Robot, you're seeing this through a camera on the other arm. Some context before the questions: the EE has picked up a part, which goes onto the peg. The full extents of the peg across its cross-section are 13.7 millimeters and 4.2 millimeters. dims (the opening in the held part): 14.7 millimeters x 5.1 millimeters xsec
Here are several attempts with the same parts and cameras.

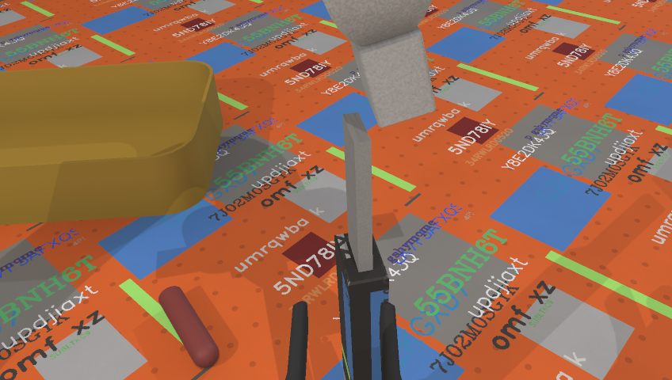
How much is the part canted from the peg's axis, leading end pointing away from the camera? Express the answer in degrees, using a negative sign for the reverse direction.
3
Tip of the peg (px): (356, 127)
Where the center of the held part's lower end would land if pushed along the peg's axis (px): (396, 114)
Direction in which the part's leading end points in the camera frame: [0.26, 0.73, 0.63]

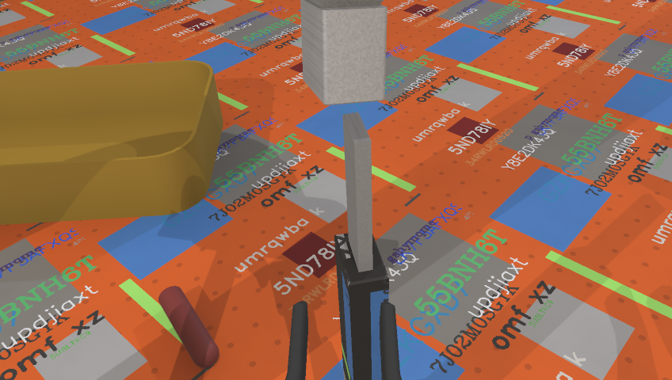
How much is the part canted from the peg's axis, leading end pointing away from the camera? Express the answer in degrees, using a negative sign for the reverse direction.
-14
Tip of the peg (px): (356, 127)
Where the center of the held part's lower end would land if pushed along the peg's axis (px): (343, 129)
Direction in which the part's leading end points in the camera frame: [0.01, 0.91, 0.42]
